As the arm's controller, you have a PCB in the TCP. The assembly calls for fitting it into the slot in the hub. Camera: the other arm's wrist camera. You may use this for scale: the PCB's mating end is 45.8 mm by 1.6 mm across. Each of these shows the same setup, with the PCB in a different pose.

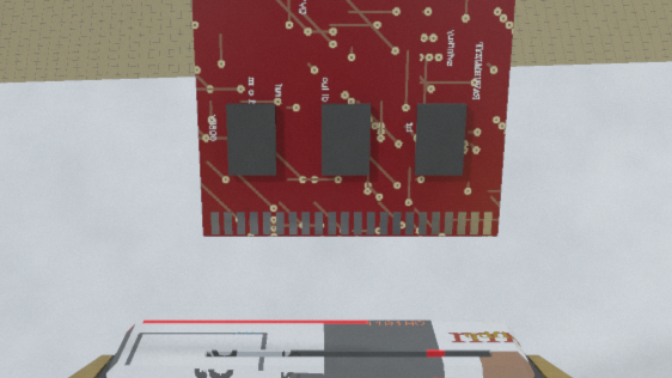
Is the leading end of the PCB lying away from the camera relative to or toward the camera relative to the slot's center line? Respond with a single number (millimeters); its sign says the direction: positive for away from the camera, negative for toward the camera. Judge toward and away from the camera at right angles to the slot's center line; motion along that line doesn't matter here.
0.0
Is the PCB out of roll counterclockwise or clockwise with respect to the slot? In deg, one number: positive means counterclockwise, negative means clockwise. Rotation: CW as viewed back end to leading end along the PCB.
0

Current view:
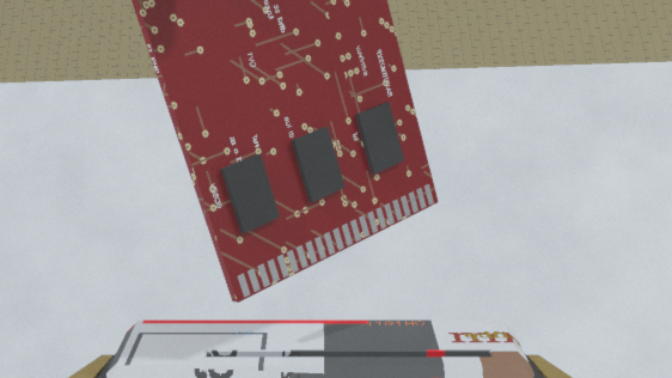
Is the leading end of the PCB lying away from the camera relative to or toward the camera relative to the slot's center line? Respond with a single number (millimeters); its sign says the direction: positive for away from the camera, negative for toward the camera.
11.8
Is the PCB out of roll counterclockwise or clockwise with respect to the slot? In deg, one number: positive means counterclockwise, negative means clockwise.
39

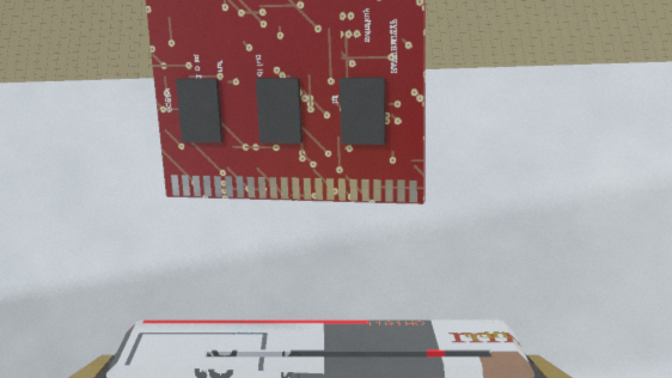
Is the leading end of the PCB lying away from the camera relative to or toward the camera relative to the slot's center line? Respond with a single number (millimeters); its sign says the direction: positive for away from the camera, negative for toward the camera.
15.7
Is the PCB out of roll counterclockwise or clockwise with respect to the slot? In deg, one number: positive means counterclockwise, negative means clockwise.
-16

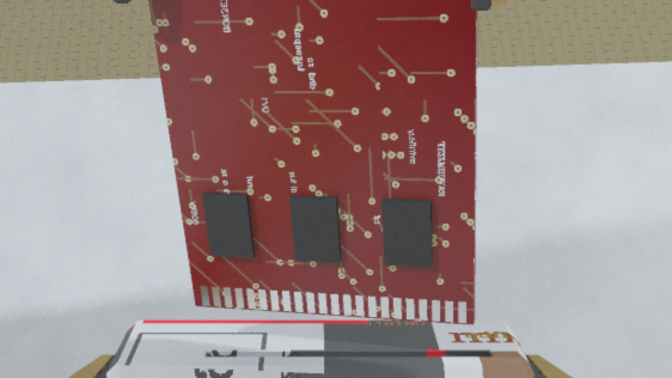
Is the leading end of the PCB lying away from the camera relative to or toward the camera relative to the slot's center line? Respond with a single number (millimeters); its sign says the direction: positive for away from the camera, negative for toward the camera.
-1.2
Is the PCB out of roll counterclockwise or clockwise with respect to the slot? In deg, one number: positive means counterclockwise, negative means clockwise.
-15

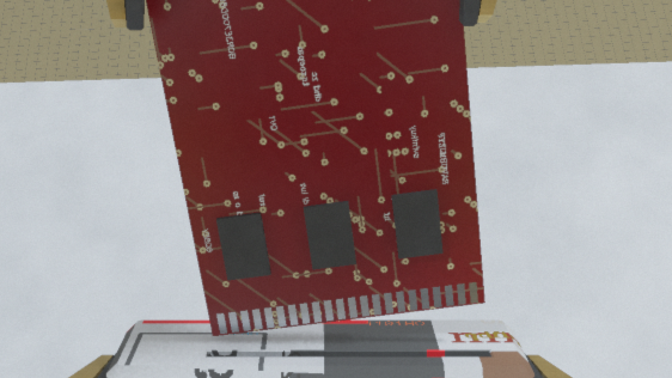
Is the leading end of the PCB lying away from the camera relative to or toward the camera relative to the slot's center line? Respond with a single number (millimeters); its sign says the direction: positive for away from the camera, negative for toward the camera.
5.4
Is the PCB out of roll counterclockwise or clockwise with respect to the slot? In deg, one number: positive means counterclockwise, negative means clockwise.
-1

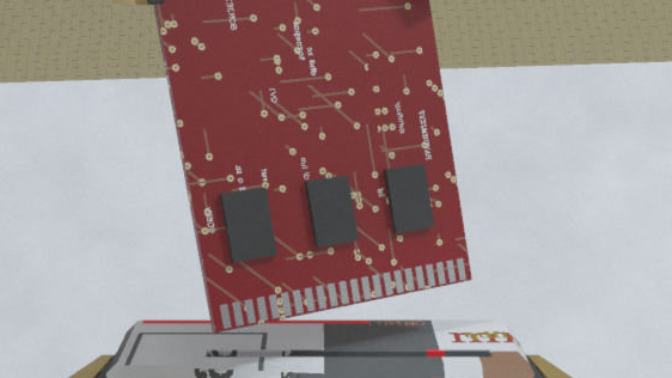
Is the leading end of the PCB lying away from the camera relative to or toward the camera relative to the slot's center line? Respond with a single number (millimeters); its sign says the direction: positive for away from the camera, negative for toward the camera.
0.1
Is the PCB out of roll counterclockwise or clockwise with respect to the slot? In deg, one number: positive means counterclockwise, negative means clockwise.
25

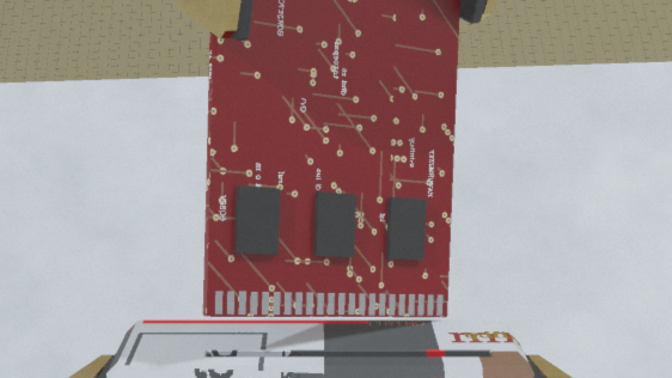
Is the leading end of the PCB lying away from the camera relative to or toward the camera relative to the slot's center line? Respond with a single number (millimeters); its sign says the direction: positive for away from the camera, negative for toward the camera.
5.0
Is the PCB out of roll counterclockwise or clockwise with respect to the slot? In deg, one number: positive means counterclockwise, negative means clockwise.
28

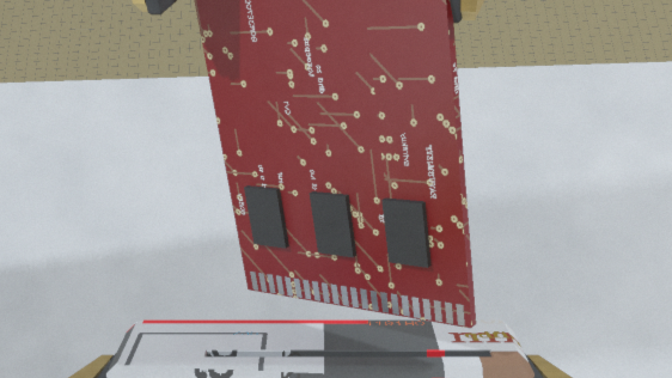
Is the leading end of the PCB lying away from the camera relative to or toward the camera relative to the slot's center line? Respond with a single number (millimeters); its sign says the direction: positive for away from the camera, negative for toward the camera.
8.2
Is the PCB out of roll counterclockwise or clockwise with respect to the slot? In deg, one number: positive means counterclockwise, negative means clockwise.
-36
